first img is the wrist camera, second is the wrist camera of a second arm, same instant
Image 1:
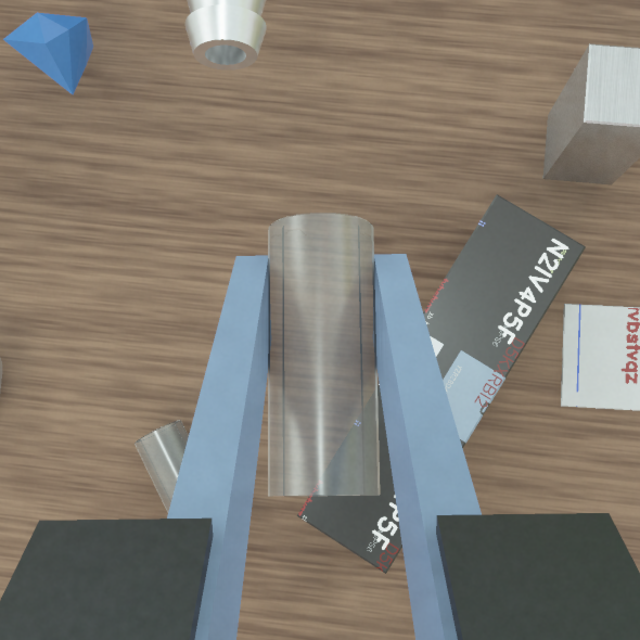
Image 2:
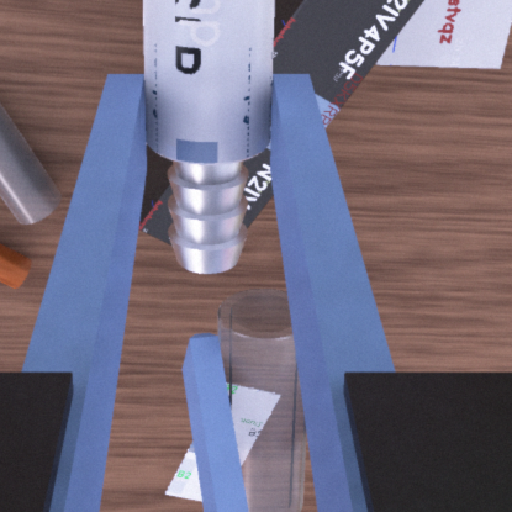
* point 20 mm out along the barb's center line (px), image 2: (207, 357)
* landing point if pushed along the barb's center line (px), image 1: (319, 102)
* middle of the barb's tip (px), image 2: (207, 258)
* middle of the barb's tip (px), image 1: (225, 55)
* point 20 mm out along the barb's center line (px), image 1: (224, 172)
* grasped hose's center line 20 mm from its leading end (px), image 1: (322, 340)
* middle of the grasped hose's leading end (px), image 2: (265, 312)
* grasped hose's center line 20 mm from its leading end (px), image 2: (262, 396)
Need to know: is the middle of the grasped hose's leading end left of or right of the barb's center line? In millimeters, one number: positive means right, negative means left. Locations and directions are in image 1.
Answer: 16
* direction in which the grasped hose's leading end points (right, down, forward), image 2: [0.00, -0.92, -0.39]
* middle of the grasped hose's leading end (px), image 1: (320, 228)
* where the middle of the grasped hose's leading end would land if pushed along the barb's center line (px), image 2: (268, 203)
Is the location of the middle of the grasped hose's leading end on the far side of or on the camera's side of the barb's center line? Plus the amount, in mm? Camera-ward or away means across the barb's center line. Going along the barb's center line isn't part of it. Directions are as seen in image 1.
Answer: 17 mm to the far side
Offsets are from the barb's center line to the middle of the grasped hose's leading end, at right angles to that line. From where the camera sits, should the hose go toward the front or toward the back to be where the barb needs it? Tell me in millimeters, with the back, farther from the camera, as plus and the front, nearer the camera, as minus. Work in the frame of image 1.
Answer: -17 mm
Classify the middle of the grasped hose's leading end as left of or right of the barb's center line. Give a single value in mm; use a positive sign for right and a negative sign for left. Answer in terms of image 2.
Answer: 11
